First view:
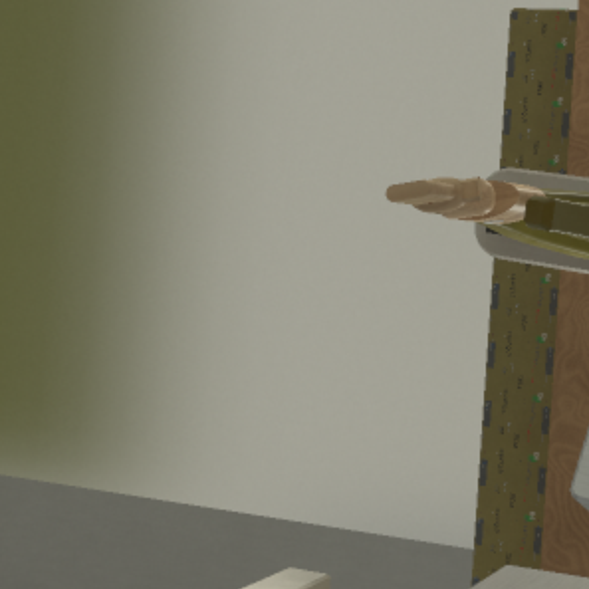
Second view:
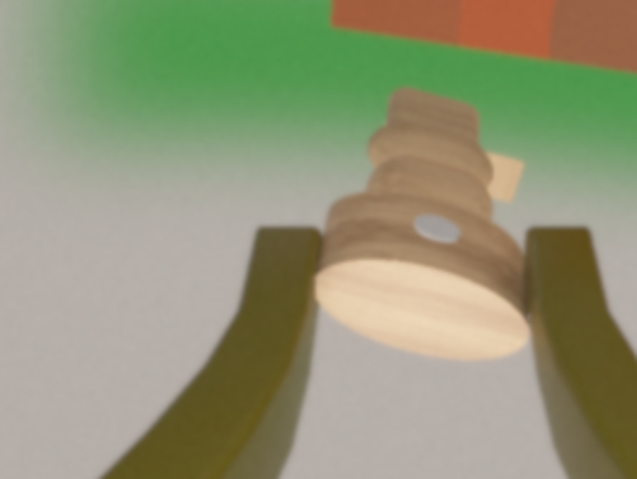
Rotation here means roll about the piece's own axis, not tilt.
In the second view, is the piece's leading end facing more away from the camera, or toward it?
Away
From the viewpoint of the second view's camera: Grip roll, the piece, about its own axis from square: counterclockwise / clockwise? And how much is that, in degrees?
Clockwise, 16°
